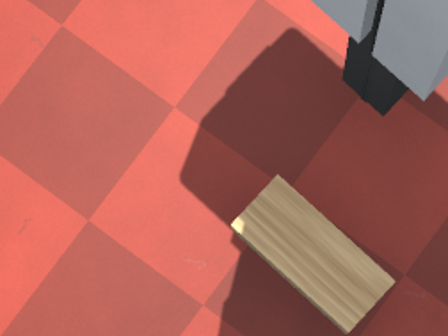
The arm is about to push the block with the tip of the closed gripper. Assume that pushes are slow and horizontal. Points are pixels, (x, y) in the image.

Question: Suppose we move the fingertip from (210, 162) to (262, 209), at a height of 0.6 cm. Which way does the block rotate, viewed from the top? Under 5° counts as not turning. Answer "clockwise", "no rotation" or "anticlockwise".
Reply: no rotation
